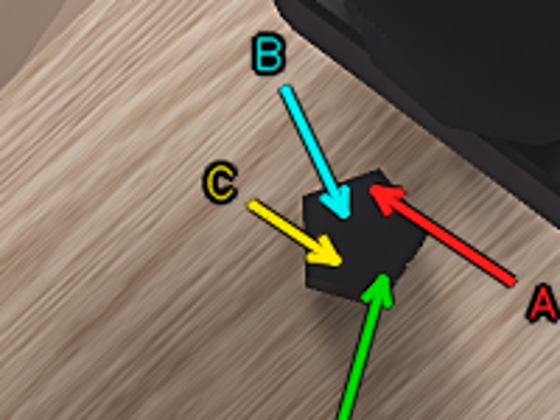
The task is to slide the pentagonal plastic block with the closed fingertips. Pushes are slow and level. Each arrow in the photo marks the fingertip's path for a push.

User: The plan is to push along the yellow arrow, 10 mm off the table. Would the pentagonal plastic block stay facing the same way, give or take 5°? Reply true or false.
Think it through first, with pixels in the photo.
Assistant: The push goes from (252, 204) to (335, 260).
In the photo, it goes mostly right.
The center of mass is at (358, 240).
The push's line passes below the center of mass.
Pushing right, below the center of mass, turns it counterclockwise.
Answer: false
